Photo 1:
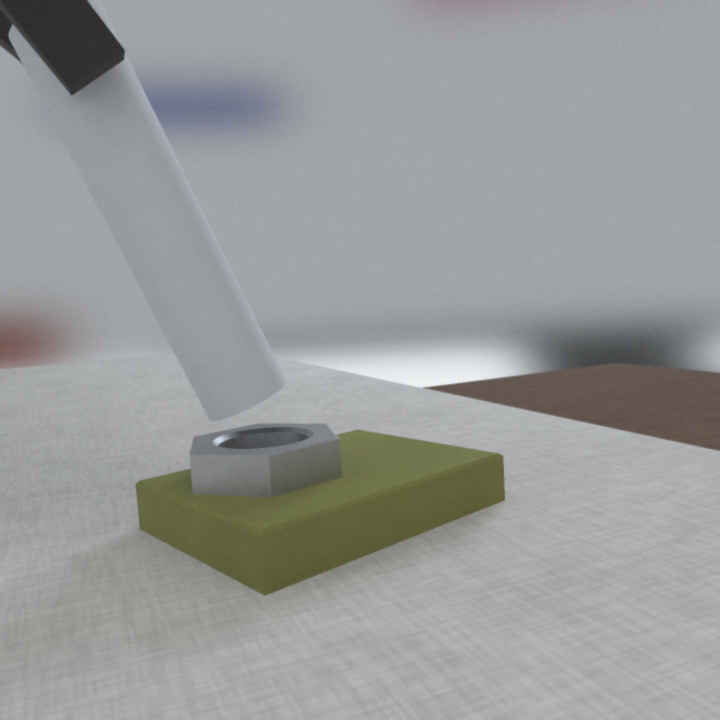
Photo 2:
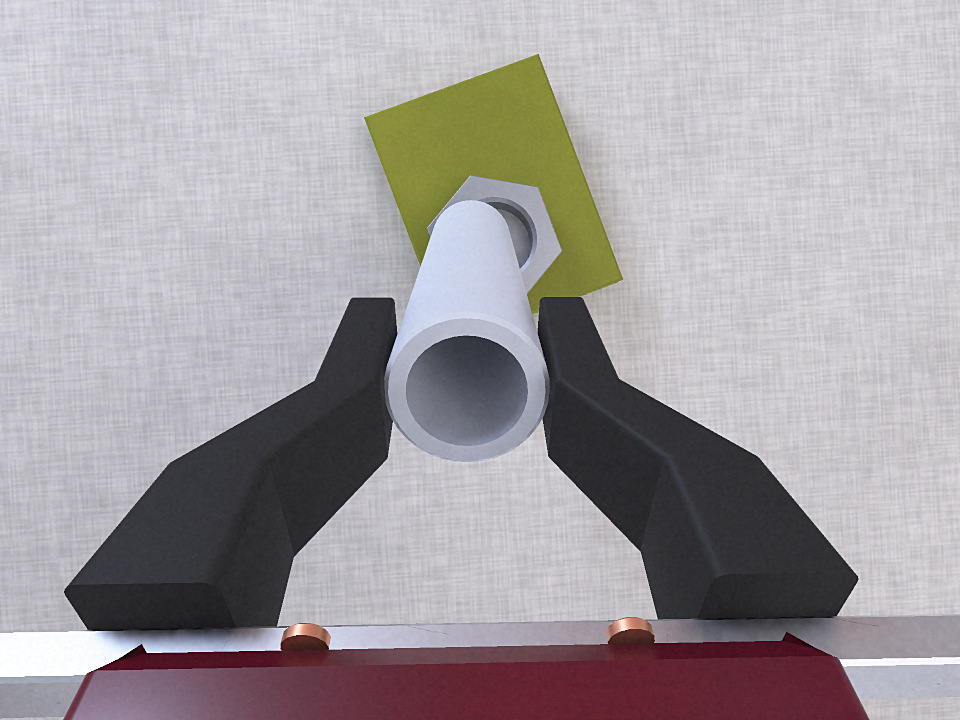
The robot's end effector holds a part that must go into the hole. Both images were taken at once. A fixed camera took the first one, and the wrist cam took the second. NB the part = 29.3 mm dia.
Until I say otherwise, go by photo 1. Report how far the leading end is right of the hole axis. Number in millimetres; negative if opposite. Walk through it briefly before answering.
Leading end at (247,399), hole at (263,437)
Gap along the axis ≈ 11.8 mm
Pushed straight in, it lands at (250,433)
Its miss has a component of 12.6 px left
Scale that way ≈ 2.97 px/mm
Offset = 12.6 / 2.97 = 4.2 mm
So: -4.2
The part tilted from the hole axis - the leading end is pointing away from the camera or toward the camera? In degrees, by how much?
Away, 4°
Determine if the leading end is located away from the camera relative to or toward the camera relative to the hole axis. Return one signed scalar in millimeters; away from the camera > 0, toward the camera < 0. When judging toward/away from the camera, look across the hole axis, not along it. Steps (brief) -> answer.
Leading end at (247,399), hole at (263,437)
Gap along the axis ≈ 11.8 mm
Pushed straight in, it lands at (250,433)
Its miss has a component of 5.0 px away from the camera
Scale that way ≈ 0.57 px/mm
Offset = 5.0 / 0.57 = 8.8 mm
So: 8.8
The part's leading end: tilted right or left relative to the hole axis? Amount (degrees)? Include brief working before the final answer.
Leading end at (247,399)
50 mm back along its center line: (180,267)
If it were straight, that would be at (236,253)
The difference has a component of 56.5 px left
At about 3.06 px/mm, that's 56.5 / 3.06 = 18.5 mm
Its rear end leans asin(18.5 / 50) = 22° that way, so its leading end points right
So: Right, 22°
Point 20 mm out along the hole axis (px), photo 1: (259,378)
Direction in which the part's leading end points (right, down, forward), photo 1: [0.41, 0.89, 0.21]
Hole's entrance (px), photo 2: (494,239)
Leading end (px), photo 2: (471,240)
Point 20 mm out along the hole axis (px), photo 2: (497,229)
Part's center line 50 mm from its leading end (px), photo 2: (470,273)
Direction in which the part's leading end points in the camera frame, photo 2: [-0.02, -0.37, 0.93]
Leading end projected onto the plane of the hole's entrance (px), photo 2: (471,245)
